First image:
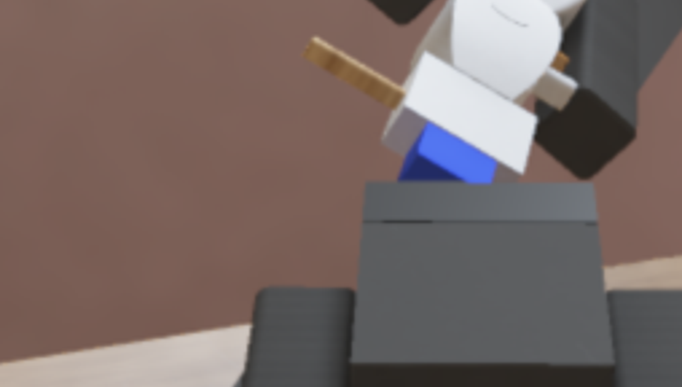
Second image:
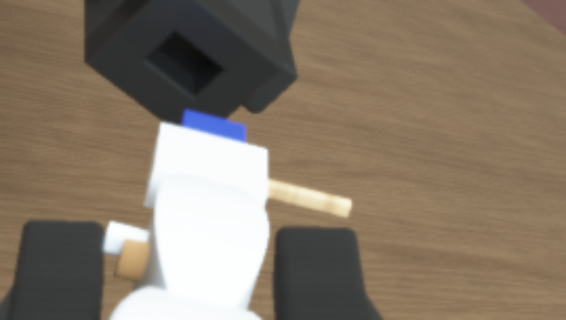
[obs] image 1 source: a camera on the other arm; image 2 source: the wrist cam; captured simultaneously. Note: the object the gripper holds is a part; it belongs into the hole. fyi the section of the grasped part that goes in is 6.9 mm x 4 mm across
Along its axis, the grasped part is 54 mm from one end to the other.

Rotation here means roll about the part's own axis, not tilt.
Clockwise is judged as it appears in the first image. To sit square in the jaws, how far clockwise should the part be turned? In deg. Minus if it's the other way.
12.6

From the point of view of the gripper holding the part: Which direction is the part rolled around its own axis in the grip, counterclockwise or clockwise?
Clockwise

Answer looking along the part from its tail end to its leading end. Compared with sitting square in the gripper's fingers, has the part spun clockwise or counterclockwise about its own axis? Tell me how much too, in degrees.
Clockwise, 12.6°
